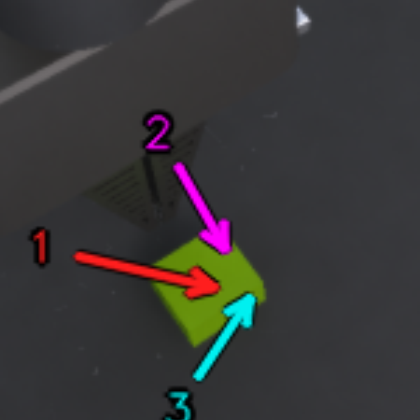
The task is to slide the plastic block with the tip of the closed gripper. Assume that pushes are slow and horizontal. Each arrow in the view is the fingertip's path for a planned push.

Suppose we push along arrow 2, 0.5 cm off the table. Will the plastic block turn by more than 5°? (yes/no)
yes
